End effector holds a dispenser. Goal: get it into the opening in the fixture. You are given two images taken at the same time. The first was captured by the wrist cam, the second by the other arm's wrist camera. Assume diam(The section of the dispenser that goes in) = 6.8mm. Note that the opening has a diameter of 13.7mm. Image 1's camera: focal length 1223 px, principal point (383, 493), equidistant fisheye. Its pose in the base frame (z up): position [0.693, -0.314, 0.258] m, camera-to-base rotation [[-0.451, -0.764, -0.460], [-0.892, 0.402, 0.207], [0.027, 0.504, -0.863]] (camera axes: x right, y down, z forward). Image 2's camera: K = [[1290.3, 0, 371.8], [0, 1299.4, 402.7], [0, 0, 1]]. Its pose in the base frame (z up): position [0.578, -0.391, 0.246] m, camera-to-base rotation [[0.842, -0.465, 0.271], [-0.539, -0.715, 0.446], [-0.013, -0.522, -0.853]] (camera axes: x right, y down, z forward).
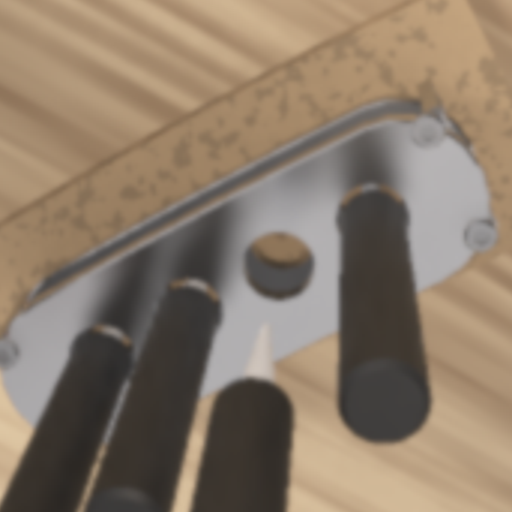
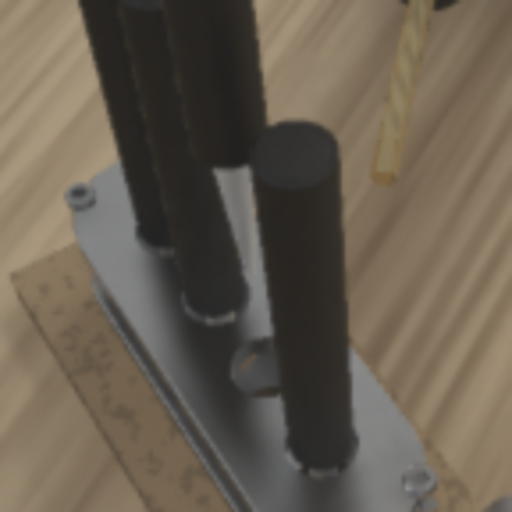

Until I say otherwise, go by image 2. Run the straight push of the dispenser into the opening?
Yes. It's lined up and straight, so slide it straight in.
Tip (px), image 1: (266, 326)
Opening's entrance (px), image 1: (278, 266)
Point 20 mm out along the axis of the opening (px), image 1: (272, 305)
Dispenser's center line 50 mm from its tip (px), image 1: (244, 475)
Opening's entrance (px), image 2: (266, 367)
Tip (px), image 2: (250, 273)
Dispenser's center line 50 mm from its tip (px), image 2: (215, 51)
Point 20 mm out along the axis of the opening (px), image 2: (257, 304)
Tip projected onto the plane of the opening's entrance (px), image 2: (264, 364)
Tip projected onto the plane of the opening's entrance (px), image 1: (275, 269)
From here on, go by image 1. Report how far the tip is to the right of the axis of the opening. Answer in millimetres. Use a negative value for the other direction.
-1
